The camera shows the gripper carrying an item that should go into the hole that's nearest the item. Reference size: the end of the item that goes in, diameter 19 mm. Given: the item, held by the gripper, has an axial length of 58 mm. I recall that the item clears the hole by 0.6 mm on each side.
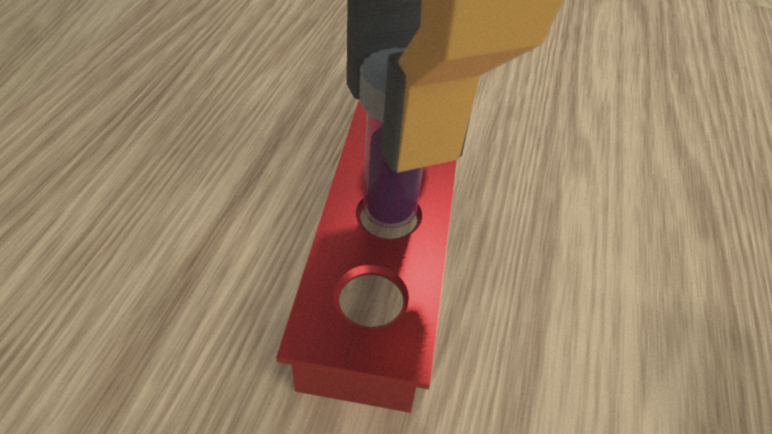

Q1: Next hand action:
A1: It's lined up and straight, so guide it straight in.
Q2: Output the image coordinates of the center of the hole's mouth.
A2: (389,213)
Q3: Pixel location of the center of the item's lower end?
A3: (389,209)
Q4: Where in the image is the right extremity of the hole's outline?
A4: (417,216)
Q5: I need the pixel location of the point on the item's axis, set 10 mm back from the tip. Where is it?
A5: (391,189)
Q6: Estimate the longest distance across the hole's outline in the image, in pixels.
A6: 57
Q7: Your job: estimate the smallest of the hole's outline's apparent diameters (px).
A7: 42
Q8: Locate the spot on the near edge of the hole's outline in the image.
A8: (387,235)
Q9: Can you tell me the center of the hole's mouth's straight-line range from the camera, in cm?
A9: 20.6 cm
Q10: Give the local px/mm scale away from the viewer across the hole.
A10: 2.1
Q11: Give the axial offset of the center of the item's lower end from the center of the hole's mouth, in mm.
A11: 2
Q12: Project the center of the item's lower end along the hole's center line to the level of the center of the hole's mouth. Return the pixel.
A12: (389,212)
